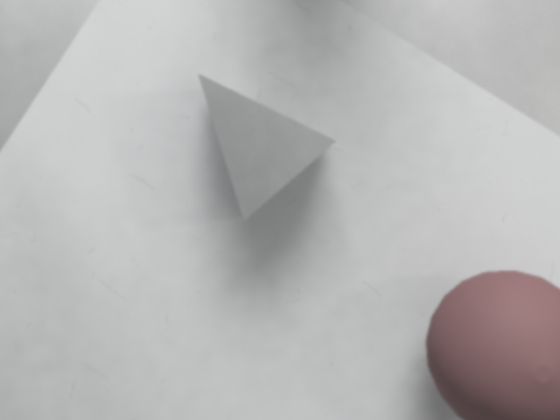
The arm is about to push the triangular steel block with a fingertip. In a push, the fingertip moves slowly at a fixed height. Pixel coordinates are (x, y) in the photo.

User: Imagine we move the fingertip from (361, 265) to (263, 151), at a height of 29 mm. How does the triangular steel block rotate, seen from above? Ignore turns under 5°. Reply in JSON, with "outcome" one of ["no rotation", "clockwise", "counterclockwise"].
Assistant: {"outcome": "no rotation"}
